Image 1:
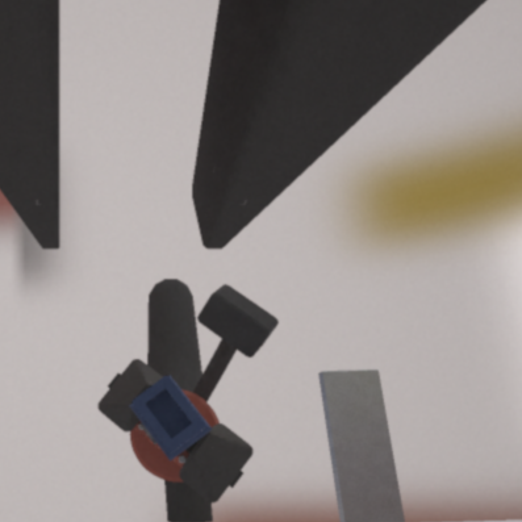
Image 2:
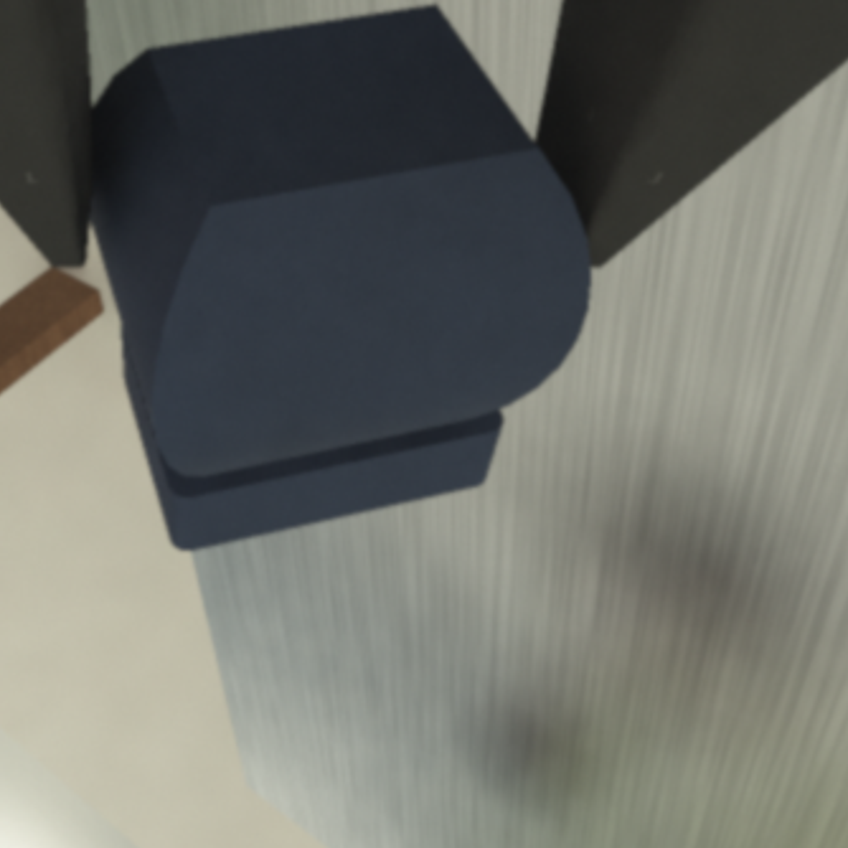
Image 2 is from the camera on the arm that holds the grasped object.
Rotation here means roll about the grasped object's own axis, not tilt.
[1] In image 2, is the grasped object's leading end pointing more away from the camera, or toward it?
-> away
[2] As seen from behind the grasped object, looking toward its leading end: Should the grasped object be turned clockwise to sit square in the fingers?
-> yes
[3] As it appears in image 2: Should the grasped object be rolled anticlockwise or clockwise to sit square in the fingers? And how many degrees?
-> clockwise, 14.5°
